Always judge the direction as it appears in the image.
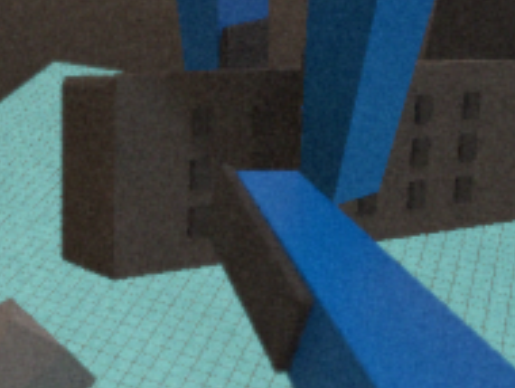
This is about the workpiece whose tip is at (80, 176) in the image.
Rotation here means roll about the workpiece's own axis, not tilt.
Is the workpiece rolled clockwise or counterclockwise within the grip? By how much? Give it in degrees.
counterclockwise, 10°
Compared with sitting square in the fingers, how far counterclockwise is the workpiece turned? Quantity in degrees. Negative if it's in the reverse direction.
10
